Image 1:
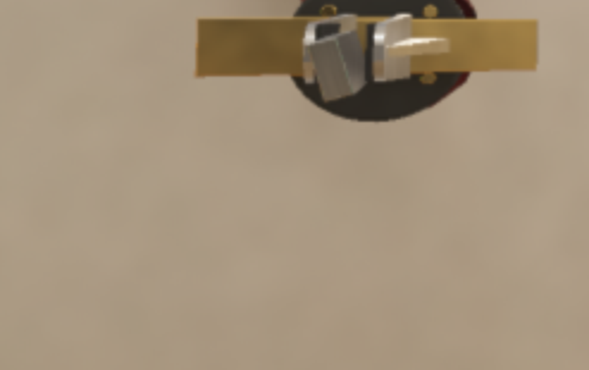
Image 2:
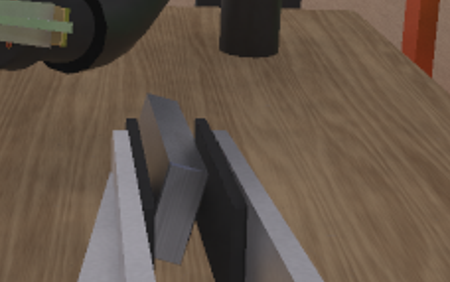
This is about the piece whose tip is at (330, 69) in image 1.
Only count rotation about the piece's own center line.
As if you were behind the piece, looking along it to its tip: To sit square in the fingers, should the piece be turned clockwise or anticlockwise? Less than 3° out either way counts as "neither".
anticlockwise
